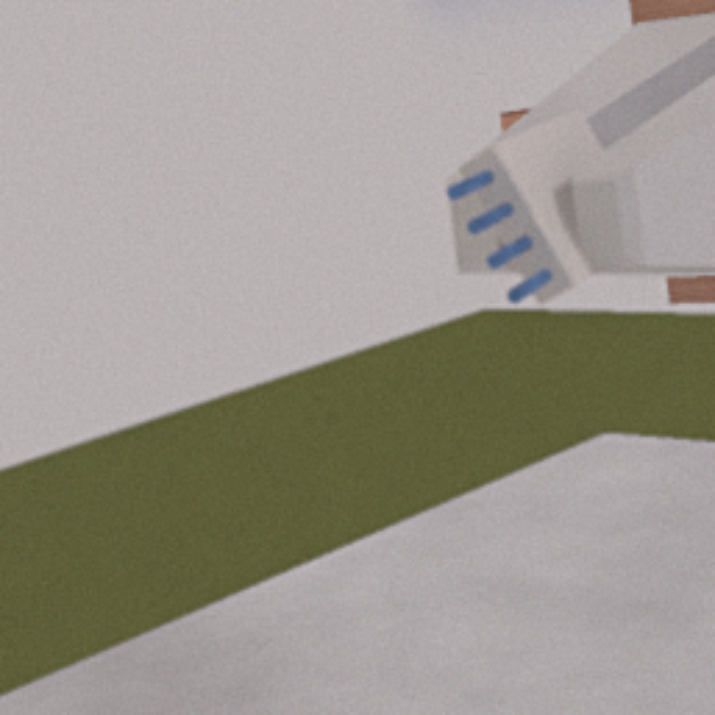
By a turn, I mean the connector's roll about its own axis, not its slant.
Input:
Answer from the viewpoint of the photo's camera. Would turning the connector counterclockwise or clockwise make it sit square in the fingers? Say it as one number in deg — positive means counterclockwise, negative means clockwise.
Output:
-23.2
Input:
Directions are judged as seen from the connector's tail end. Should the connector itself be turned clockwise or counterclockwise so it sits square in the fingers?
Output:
counterclockwise
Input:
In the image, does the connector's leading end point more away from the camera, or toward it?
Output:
toward
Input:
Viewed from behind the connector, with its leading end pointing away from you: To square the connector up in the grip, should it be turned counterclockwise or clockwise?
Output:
counterclockwise
